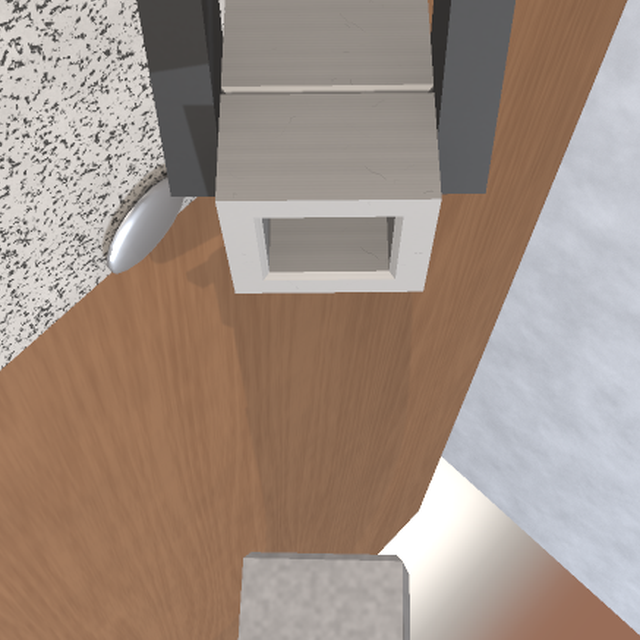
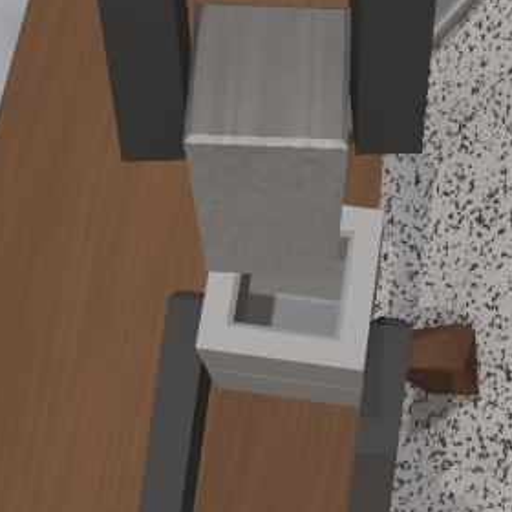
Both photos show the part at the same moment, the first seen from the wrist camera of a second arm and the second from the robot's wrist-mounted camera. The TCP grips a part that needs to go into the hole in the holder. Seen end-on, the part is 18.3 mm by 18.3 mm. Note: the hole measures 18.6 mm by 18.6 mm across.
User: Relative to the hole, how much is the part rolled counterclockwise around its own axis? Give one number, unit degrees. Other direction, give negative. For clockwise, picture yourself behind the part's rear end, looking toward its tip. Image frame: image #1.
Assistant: 6
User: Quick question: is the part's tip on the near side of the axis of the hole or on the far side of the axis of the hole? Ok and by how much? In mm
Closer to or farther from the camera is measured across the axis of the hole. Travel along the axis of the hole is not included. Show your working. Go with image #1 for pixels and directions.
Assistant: Image #1: tip at (331, 560), hole at (328, 250)
Image #2: tip at (274, 216), hole at (291, 277)
Let g be the gap along the axis, d the offset away from image #1's camera, and s the offset to the right in image #1
s ≈ 0.0 mm
In image #1 it looks 38.0 mm out along the axis: 0.9 g + 0.44 d = 38.0
In image #2 it looks 9.2 mm out along the axis: 0.28 g + 0.91 d + 0.29 s = 9.2
Solving: g = 43.9 mm, d = -3.4 mm
Answer: near side, 3.4 mm
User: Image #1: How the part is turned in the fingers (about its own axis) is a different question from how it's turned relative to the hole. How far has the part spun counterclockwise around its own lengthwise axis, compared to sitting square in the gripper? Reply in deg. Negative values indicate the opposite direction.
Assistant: -4
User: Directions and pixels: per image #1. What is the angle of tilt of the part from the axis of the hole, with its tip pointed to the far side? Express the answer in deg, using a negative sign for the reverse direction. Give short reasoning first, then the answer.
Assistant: If it were straight, the part would be seen about 81° from end-on
It's seen about 85° from end-on
Its rear end leans 85 - 81 = 4° to the far side, so its tip points to the near side
Answer: -4
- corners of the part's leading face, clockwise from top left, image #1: (251, 552), (396, 555), (403, 568), (275, 566)
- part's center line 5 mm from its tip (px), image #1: (330, 604)
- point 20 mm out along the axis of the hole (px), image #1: (330, 381)
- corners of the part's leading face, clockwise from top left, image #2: (220, 162), (333, 166), (330, 273), (212, 268)
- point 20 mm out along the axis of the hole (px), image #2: (285, 243)
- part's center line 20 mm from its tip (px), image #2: (272, 158)
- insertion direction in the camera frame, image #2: [0.03, 0.37, 0.93]
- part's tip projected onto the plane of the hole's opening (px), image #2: (288, 296)
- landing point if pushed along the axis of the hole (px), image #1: (328, 239)
